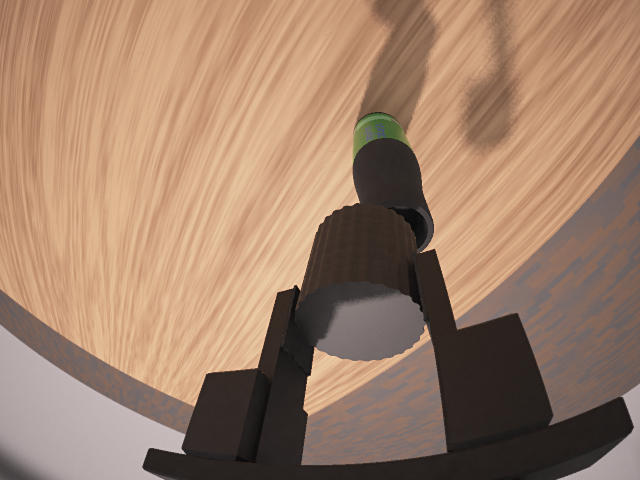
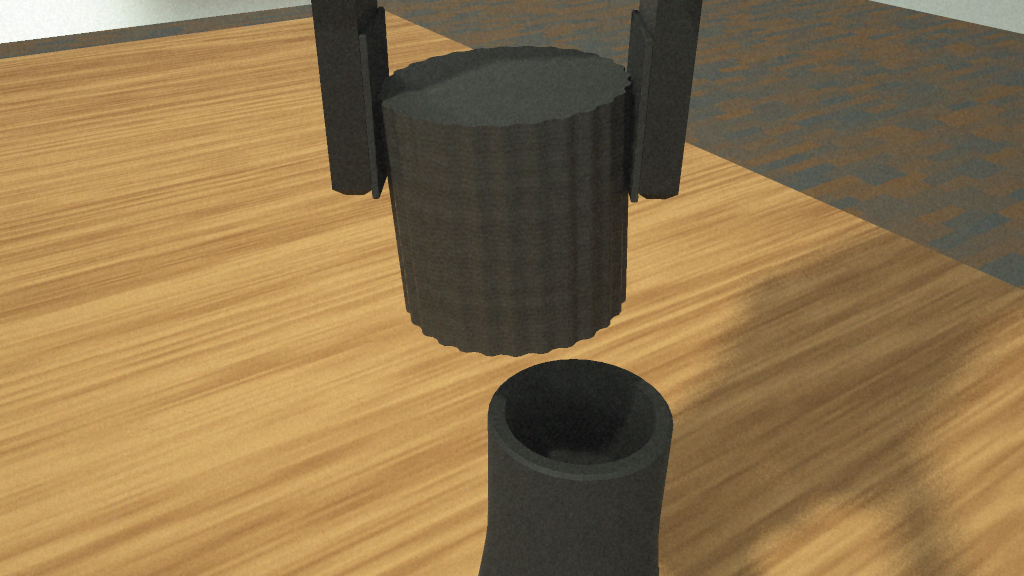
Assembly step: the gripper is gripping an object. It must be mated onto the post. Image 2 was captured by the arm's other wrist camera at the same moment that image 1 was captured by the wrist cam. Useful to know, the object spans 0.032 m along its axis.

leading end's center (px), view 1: [365, 246]
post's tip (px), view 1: [398, 232]
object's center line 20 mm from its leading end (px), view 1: [362, 292]
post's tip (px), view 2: [580, 411]
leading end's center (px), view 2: [515, 291]
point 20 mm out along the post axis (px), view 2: [587, 297]
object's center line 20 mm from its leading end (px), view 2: [508, 166]
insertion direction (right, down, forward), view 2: [-0.01, 0.85, 0.52]
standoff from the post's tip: 15.1 mm
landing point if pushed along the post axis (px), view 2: [514, 373]
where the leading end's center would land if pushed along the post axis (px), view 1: [364, 221]

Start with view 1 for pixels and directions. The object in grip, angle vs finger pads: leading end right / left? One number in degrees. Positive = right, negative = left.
3

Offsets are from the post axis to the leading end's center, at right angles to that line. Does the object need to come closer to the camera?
No.

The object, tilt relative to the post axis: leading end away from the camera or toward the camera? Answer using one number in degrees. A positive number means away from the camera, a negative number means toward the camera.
-1
